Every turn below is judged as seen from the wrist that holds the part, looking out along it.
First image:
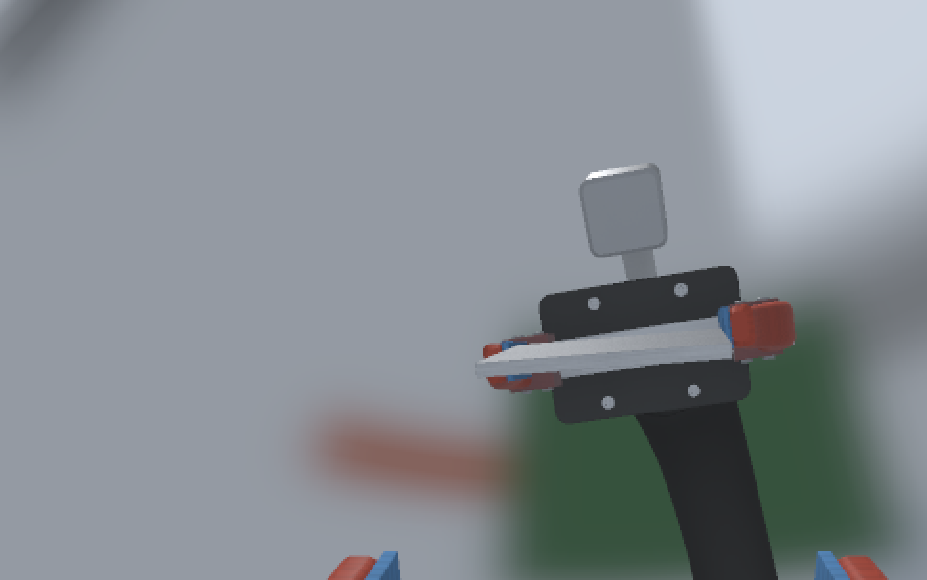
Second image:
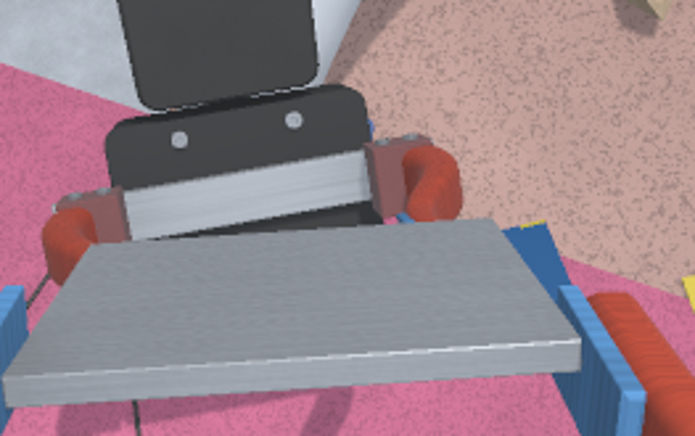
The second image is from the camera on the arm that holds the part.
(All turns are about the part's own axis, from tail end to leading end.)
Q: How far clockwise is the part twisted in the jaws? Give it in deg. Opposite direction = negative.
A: -4
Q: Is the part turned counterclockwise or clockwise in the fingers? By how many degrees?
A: Counterclockwise, 4°
